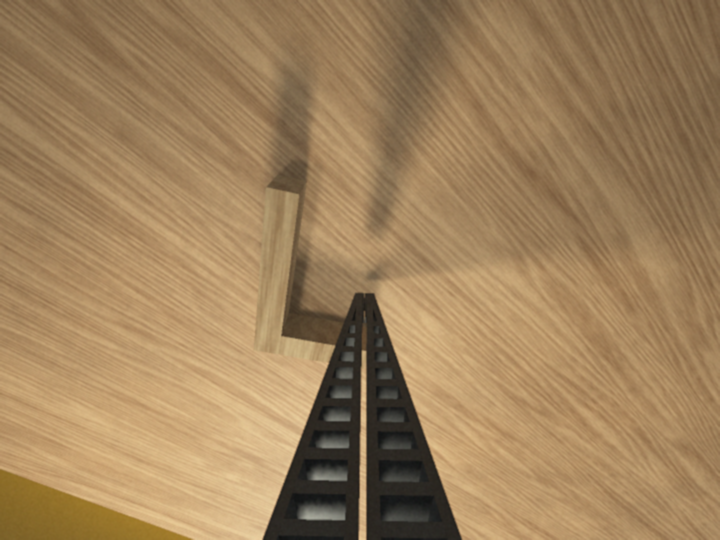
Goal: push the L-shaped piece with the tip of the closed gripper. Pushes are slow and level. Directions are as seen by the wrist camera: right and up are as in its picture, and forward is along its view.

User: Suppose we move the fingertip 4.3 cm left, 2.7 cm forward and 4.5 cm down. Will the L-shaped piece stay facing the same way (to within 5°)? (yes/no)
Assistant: no

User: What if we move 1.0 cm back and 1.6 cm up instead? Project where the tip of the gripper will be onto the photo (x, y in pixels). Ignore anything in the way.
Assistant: [364, 264]
